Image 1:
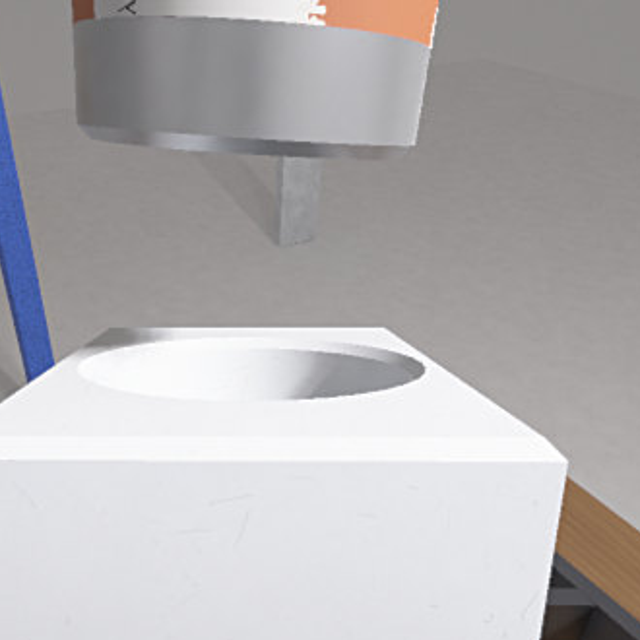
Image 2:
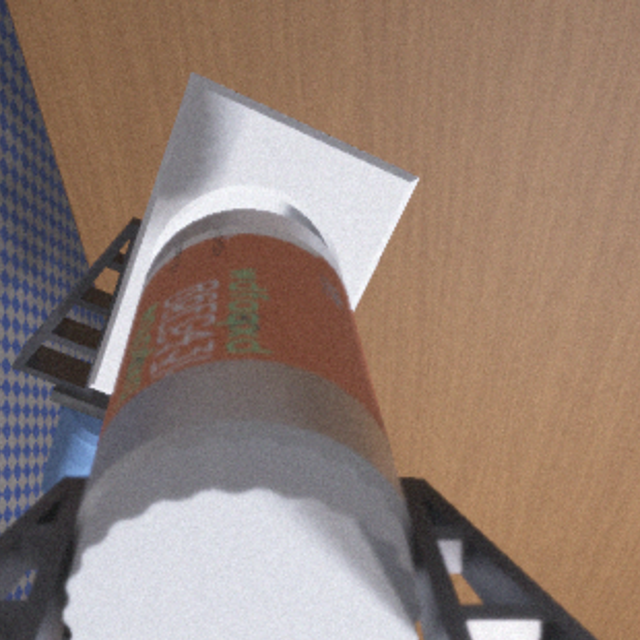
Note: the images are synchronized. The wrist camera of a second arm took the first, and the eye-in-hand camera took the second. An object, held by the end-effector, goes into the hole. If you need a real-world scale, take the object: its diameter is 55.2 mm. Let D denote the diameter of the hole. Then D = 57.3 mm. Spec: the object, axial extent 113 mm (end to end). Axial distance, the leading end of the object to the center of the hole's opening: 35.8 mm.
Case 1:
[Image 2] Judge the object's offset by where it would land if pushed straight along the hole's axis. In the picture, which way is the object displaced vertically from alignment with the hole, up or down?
Up

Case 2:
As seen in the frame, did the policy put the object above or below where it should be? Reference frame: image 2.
Above

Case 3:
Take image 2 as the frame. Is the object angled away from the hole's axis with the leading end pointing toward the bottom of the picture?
no

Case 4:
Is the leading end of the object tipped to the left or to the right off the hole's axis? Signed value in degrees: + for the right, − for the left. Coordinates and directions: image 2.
0
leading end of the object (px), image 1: (245, 146)
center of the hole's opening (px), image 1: (251, 361)
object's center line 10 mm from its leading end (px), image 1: (249, 78)
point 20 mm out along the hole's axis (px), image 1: (251, 245)
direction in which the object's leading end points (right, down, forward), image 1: [-0.06, 0.89, 0.45]
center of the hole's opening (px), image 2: (244, 290)
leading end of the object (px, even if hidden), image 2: (243, 311)
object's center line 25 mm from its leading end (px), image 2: (243, 354)
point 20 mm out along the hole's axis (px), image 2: (244, 307)
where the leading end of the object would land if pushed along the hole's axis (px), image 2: (244, 280)
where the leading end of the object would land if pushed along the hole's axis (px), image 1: (244, 359)
